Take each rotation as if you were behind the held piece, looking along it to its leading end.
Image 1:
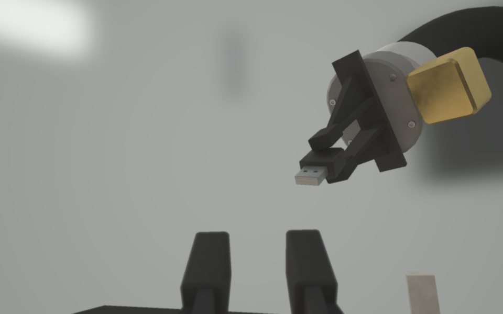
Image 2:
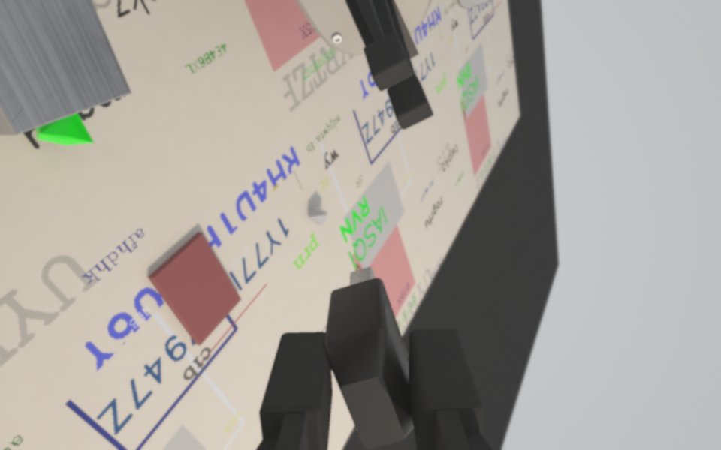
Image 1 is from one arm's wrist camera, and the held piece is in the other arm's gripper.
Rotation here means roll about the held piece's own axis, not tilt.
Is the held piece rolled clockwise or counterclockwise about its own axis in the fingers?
counterclockwise
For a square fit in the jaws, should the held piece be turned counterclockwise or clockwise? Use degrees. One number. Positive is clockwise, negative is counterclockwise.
16
